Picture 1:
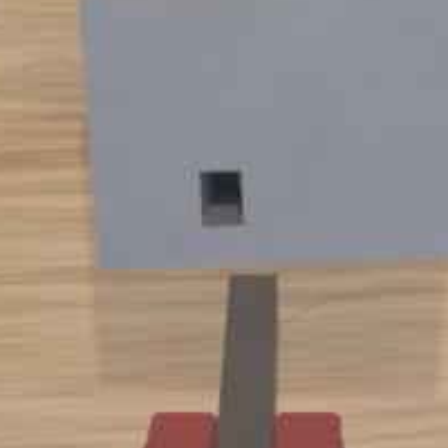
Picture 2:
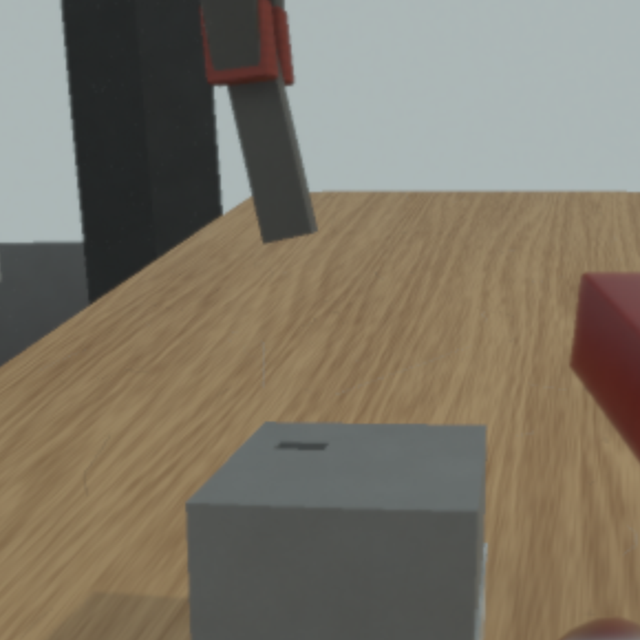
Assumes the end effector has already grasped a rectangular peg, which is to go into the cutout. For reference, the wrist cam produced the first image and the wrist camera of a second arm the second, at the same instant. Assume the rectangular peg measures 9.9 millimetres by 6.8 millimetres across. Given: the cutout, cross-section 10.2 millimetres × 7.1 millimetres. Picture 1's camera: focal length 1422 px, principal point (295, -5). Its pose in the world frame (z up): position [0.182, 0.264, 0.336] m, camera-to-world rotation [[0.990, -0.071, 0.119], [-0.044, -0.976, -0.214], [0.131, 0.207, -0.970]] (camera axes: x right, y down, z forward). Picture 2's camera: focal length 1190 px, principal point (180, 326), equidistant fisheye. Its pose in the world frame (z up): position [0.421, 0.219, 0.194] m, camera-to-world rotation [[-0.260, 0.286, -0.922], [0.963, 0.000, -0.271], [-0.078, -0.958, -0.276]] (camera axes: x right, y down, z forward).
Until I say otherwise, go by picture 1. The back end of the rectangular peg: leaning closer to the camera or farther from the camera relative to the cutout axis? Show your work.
If it were straight, the rectangular peg would be seen about 25° from end-on
It's seen about 36° from end-on
Its back end leans 36 - 25 = 11° farther from the camera, so its tip points closer to the camera
Final answer: farther
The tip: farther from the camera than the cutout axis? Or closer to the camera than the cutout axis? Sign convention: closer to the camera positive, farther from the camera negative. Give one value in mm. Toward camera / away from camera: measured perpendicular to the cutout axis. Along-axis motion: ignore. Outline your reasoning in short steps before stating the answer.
Picture 1: tip at (254, 302), cutout at (221, 199)
Picture 2: tip at (290, 237), cutout at (301, 445)
Let g be the gap along the axis, d the offset away from picture 1's camera, and s the offset to the right in picture 1
s ≈ 8.0 mm
In picture 1 it looks 13.4 mm out along the axis: 0.36 g + 0.93 d - 0.04 s = 13.4
In picture 2 it looks 40.5 mm out along the axis: 0.97 g + 0.09 d - 0.21 s = 40.5
Solving: g = 43.7 mm, d = -2.2 mm
Final answer: 2.2
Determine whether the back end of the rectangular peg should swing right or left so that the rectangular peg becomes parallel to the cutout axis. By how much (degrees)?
3 degrees left
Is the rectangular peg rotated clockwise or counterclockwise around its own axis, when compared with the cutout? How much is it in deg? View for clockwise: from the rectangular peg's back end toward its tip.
2 degrees clockwise
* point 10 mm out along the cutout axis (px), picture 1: (216, 221)
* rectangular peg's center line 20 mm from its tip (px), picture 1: (249, 393)
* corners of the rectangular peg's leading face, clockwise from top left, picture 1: (229, 274), (277, 273), (278, 330), (232, 331)
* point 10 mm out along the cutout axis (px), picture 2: (300, 398)
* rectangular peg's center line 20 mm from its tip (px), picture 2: (268, 138)
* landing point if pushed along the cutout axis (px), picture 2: (295, 454)
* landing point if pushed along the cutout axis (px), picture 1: (268, 196)
